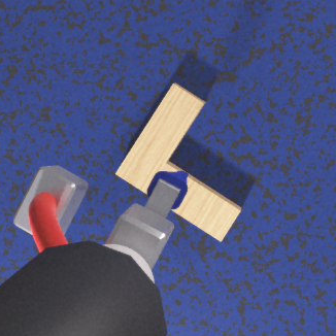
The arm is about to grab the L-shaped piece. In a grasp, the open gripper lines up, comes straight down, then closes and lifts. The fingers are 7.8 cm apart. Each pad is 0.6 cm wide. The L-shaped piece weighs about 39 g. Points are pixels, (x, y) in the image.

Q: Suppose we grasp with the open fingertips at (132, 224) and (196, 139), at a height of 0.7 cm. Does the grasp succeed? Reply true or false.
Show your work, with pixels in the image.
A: Way in: clear.
The fingers overlap it by 1.0 cm from their tips.
Width at the pads: 2.6 cm
Once gripped, the pads press on it about 5° from head-on.
Weight: about 39 g
Center of mass: (176, 166), 1.4 cm horizontally from the middle of where it's gripped
The pads can hold that.
Answer: true
